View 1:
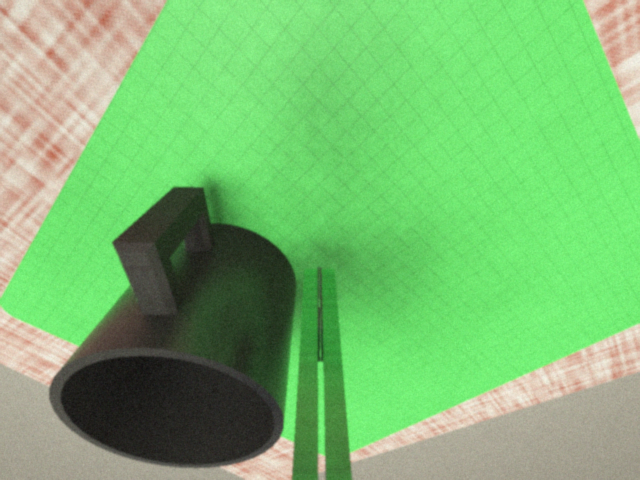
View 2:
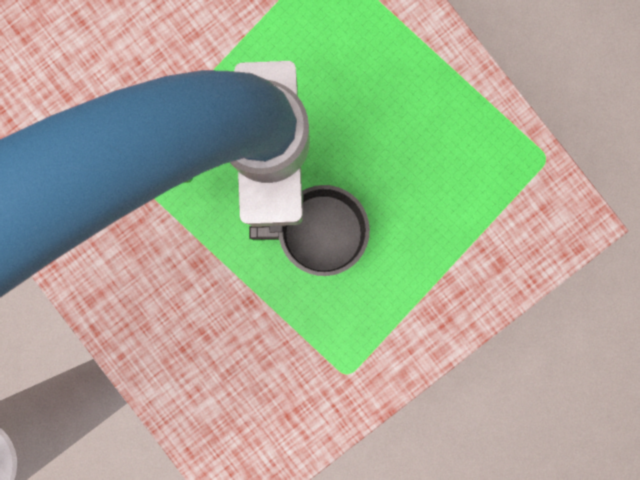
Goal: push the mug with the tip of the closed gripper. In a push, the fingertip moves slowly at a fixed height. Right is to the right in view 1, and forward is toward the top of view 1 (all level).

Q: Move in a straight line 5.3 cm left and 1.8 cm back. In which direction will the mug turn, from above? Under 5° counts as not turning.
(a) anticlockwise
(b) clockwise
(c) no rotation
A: a

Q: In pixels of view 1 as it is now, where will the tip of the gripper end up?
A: [195, 316]

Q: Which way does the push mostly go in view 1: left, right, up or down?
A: left

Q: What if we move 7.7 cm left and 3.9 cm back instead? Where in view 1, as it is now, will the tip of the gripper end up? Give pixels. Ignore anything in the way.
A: [155, 349]

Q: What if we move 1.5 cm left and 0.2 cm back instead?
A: [281, 287]
